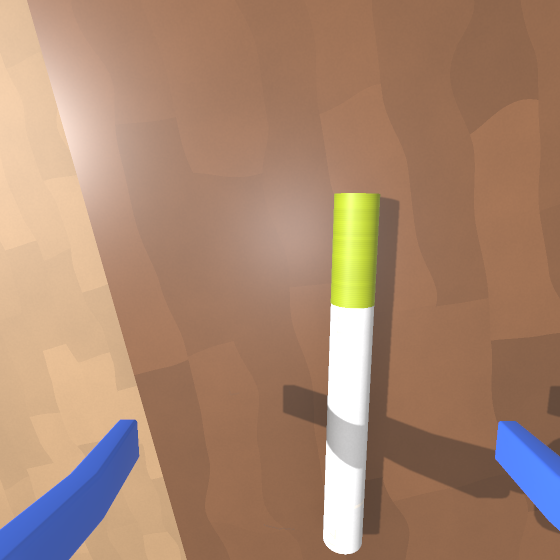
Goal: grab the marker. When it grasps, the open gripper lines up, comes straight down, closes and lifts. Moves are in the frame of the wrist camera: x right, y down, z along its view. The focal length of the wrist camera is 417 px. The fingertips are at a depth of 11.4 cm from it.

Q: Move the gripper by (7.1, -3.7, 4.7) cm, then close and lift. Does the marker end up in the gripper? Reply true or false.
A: false

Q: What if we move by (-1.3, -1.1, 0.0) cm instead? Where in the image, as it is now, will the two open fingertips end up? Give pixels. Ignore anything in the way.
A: (91, 399) and (450, 401)

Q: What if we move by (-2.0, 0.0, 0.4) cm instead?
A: (72, 433) and (419, 435)
